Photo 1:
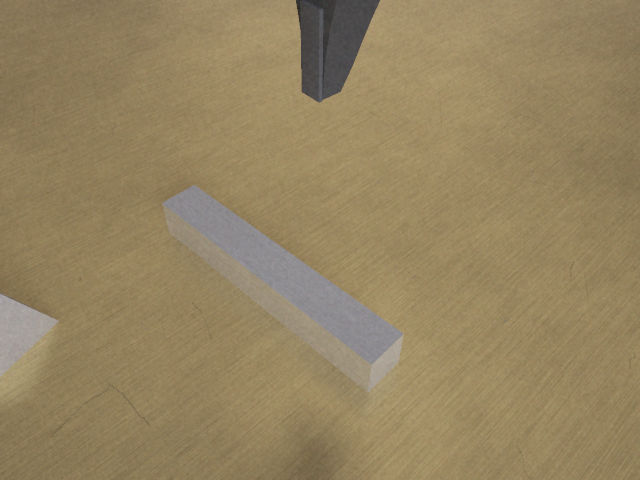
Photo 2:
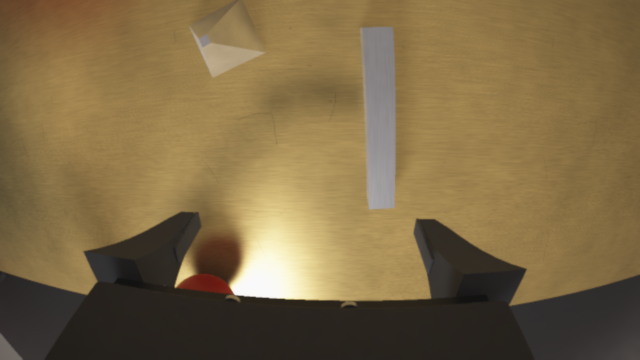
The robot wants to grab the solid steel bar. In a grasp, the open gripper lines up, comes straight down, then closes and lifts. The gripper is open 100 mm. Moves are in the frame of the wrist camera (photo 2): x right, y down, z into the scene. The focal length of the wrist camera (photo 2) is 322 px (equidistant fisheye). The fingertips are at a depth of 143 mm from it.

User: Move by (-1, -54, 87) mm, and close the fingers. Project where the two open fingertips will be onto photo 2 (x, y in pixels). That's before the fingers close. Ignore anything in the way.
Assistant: (241, 132) and (377, 134)

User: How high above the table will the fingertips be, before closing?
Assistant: 3 mm

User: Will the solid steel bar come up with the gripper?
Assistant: No

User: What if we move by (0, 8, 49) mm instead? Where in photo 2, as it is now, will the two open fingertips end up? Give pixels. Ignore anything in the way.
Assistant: (229, 222) and (391, 226)

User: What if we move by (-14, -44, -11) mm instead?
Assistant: (164, 124) and (389, 125)

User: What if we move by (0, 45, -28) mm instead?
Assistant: (184, 332) and (426, 343)

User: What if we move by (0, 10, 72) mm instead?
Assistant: (238, 221) and (383, 225)

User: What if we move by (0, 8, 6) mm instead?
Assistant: (204, 234) and (410, 241)

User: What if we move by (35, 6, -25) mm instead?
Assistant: (262, 244) and (507, 244)

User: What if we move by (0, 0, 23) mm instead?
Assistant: (215, 213) and (401, 218)

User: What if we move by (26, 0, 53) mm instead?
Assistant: (271, 209) and (429, 213)
